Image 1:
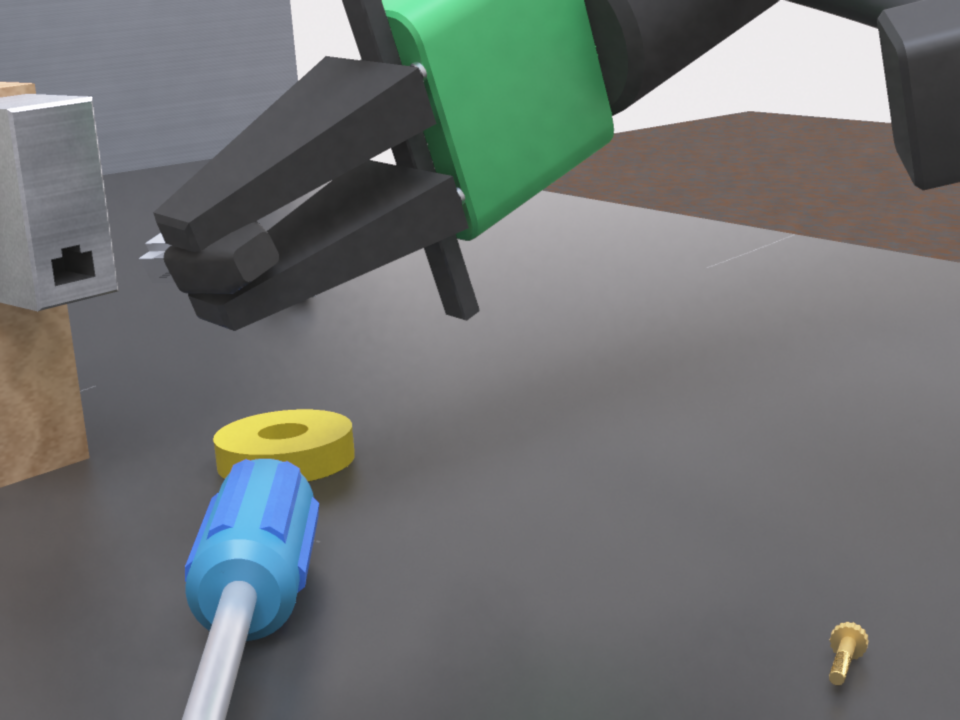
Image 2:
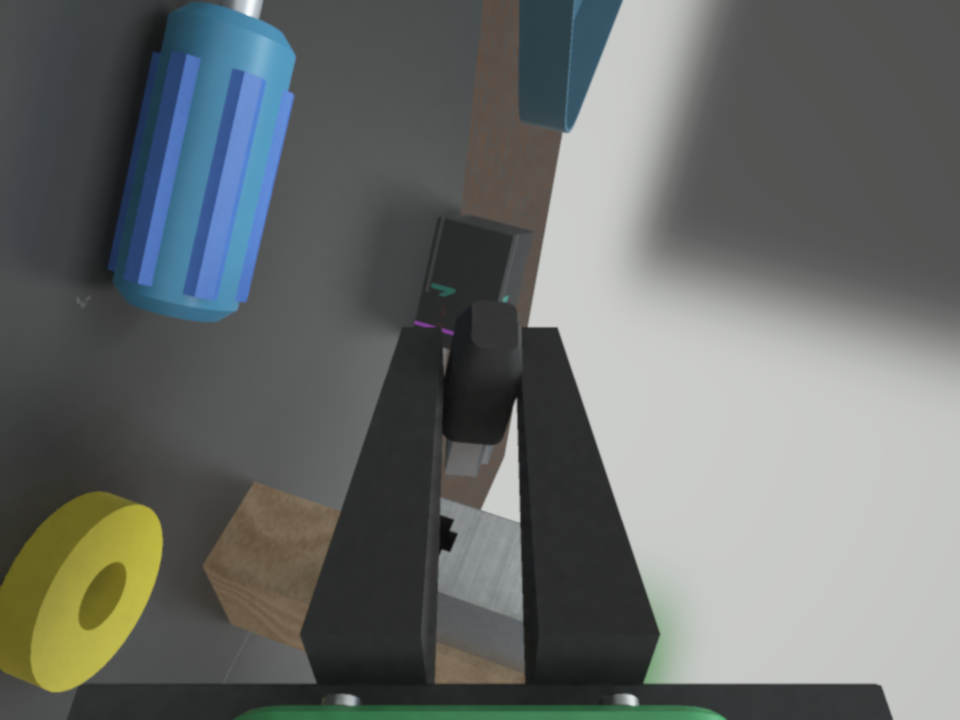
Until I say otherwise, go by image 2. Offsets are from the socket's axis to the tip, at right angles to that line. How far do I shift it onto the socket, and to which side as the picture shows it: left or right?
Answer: 6.3 mm to the left
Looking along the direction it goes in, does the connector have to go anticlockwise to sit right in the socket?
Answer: No
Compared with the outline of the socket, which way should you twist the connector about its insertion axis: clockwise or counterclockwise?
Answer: Twist it clockwise.
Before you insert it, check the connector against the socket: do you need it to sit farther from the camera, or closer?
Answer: Farther
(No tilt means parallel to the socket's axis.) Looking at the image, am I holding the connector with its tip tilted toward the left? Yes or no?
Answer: Yes
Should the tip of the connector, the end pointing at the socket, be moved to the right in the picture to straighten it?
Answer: Yes
